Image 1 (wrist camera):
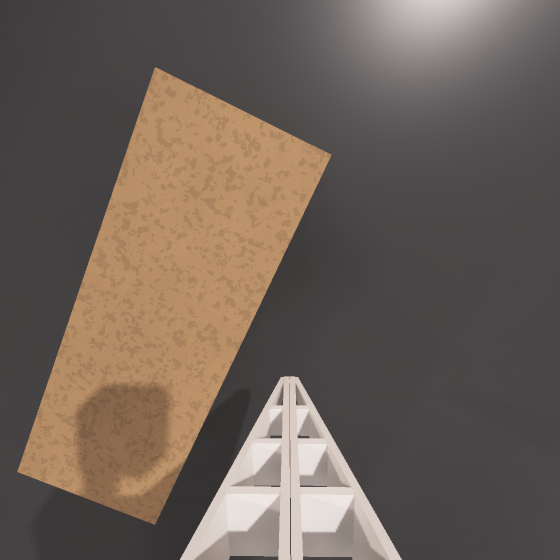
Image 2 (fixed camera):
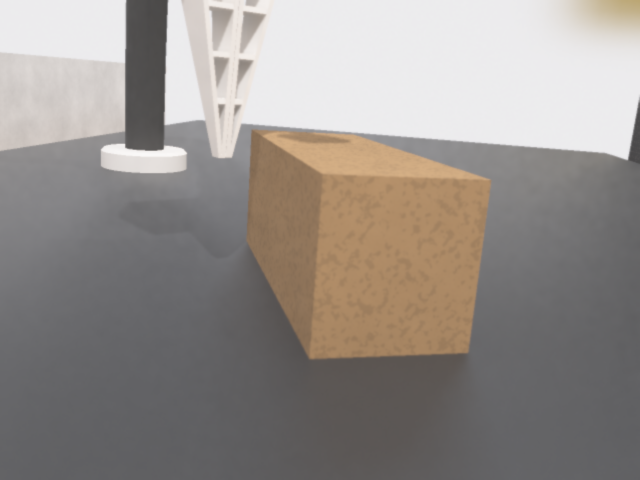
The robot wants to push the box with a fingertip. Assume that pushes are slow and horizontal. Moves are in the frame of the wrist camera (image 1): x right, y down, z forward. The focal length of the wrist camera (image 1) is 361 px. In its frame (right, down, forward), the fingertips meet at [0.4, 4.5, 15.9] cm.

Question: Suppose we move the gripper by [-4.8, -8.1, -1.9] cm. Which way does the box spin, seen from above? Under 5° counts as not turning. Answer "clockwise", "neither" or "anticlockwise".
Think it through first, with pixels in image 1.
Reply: The push goes from [289, 382] to [165, 188].
In image 1, it goes mostly up.
The center of mass is at [180, 305]. Projected to the push's height, it's at [160, 326].
The push's line passes right of the center of mass.
Pushing up, right of the center of mass, turns it counterclockwise.
Answer: anticlockwise

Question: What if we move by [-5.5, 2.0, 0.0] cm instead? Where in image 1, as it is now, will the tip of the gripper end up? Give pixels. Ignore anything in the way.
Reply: [163, 427]

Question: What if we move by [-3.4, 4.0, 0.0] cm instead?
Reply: [212, 474]

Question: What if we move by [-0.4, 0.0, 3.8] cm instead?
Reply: [280, 362]

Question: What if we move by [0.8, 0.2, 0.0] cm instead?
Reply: [307, 386]

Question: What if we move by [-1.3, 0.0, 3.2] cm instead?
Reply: [262, 365]

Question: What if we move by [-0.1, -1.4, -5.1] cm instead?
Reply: [290, 383]

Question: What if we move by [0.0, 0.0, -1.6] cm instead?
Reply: [290, 394]

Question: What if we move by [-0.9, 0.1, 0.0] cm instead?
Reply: [268, 384]
